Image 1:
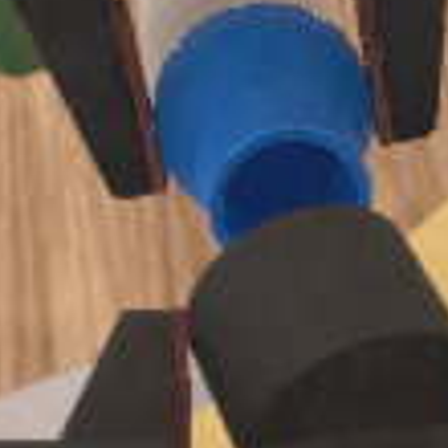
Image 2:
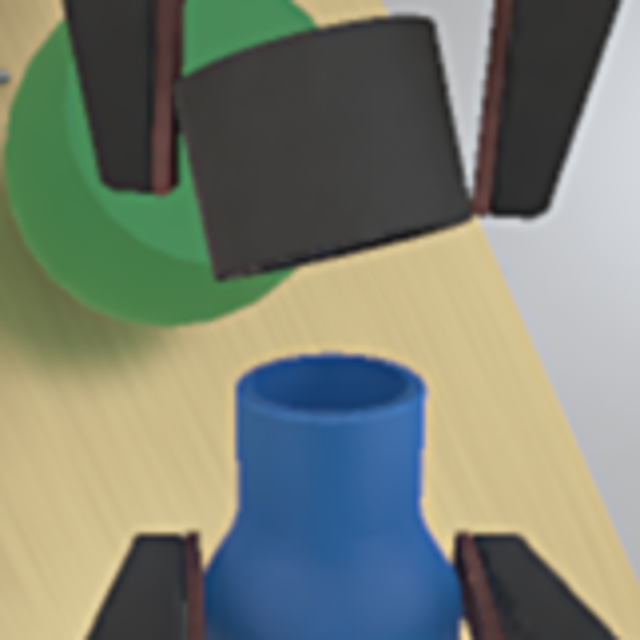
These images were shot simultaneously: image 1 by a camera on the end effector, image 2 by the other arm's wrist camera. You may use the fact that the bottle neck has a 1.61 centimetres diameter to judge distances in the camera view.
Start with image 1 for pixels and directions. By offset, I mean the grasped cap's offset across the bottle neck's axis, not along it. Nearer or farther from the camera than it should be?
farther
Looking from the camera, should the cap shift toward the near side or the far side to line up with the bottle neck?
Near side
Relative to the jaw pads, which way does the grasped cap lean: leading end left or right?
Left
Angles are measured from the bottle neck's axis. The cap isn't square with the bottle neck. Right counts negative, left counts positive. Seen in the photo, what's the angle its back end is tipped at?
-9°
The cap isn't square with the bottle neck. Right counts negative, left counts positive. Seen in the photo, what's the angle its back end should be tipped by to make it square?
9°
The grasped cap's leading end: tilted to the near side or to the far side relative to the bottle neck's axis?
Near side
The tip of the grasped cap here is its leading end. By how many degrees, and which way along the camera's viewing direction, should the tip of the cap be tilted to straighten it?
20° away from the camera
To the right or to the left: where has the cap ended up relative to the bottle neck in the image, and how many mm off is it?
To the left, 2 mm
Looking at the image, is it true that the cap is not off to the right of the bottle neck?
Yes
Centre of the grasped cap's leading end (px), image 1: (296, 293)
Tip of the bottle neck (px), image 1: (290, 203)
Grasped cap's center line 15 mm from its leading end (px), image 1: (360, 415)
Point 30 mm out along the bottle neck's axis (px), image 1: (340, 370)
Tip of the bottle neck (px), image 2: (329, 382)
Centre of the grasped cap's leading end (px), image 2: (342, 252)
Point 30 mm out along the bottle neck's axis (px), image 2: (332, 4)
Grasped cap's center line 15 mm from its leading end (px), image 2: (305, 71)
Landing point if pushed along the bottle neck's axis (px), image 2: (341, 365)
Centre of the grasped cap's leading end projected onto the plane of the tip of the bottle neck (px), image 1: (283, 243)
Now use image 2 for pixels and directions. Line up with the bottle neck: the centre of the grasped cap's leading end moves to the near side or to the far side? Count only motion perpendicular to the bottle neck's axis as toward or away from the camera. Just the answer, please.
Near side
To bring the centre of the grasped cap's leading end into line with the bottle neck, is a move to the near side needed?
Yes
